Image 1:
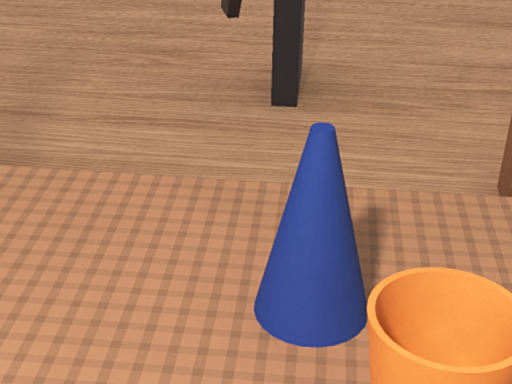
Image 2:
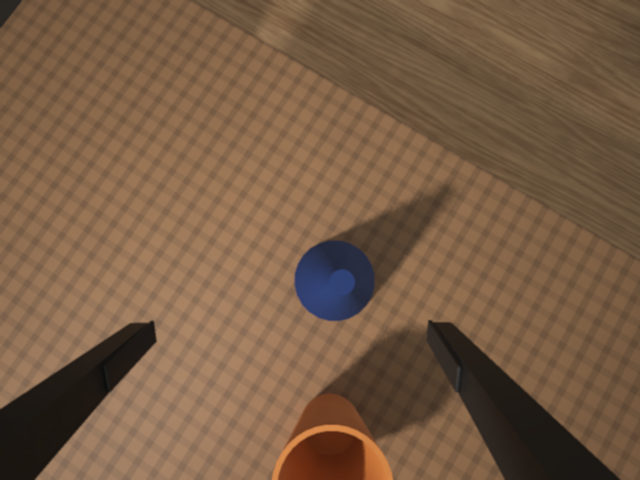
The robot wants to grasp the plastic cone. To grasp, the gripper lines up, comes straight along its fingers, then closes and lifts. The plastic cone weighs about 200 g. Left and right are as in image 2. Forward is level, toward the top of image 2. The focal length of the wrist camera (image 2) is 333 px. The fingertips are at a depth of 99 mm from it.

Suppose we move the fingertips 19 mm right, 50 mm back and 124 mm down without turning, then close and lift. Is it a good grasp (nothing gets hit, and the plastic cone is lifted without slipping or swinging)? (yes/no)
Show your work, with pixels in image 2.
Open fingertips: (276, 379) and (400, 379)
Their height above the table: 80 mm
Way in: clear.
Between the pads: nothing. They close 50 mm to the side of it.
Answer: no
